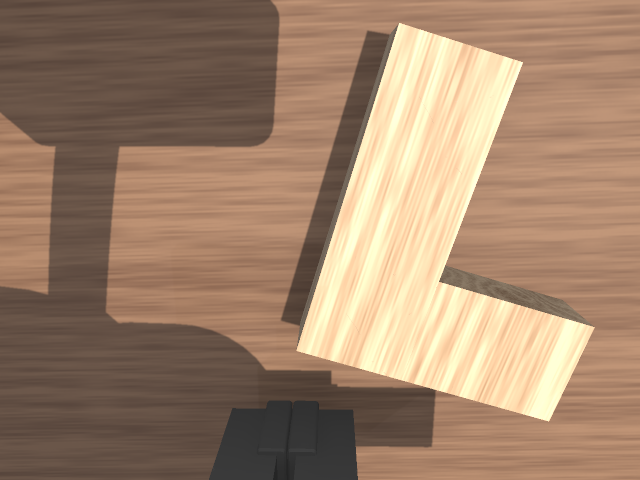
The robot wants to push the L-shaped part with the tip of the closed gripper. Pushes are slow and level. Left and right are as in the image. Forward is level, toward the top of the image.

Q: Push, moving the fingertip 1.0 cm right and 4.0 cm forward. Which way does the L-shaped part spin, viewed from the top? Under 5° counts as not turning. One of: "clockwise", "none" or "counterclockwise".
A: clockwise
